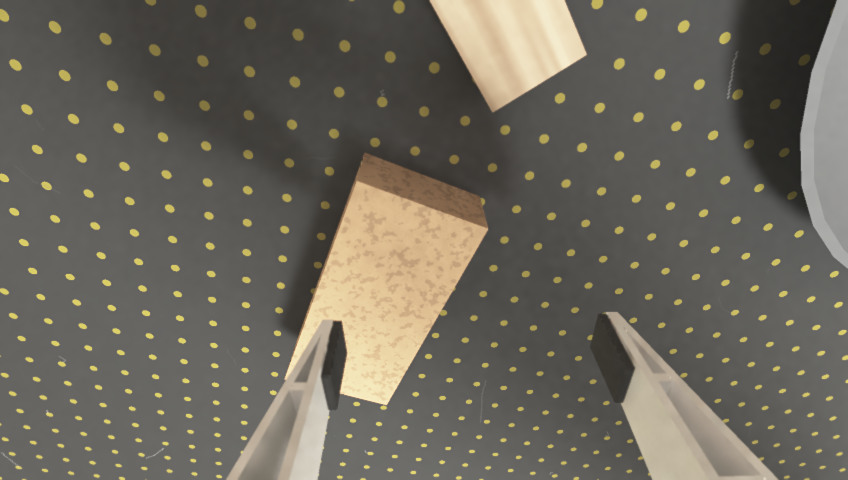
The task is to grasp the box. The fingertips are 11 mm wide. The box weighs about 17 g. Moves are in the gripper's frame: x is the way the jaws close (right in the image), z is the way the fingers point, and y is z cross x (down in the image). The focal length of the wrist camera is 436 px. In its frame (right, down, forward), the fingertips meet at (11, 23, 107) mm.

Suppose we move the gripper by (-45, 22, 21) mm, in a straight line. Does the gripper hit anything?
No

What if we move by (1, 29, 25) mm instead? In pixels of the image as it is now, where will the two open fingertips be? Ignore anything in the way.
(369, 345) and (554, 341)

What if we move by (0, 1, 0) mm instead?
(345, 339) and (592, 332)

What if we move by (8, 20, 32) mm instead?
(390, 309) and (574, 305)

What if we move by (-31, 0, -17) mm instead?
(187, 398) and (473, 391)
